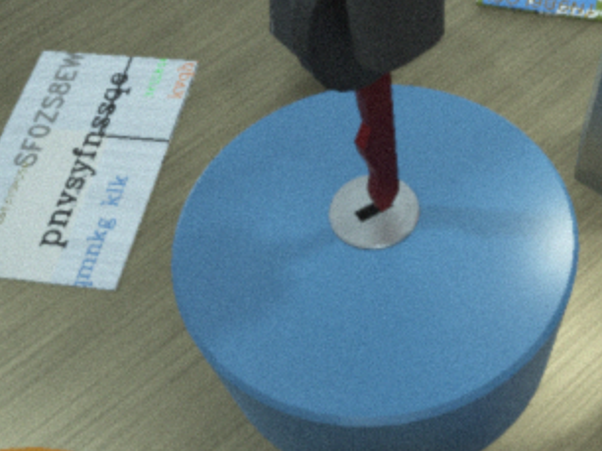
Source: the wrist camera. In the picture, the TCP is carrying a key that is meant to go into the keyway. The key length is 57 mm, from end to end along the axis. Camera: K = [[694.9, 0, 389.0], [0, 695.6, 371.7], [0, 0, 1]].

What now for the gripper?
Turn the key 9° clockwise, as seen from its upper end. Move the key 1.9 mm left and 1.2 mm to the far side. Then slide it straight in.
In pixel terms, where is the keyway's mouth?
[373, 209]
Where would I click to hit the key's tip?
[382, 206]
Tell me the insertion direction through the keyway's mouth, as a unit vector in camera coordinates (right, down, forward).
[0.06, 0.41, 0.91]
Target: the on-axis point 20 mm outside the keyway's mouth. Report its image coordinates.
[364, 141]
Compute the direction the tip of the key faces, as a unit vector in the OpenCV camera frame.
[0.06, 0.41, 0.91]
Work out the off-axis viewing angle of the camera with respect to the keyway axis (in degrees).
38°
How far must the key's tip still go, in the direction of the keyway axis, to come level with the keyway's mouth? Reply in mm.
2.2 mm
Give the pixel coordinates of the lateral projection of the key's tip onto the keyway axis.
[372, 202]
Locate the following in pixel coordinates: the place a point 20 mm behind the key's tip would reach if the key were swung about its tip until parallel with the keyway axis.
[374, 136]
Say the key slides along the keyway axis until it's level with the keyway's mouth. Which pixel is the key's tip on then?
[383, 212]
